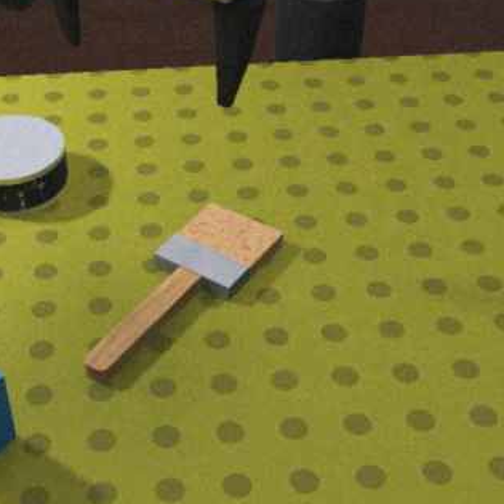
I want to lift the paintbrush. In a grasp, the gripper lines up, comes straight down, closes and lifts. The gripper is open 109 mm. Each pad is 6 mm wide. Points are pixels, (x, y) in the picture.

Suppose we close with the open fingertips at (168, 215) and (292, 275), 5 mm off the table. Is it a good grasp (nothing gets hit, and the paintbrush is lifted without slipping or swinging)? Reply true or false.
true
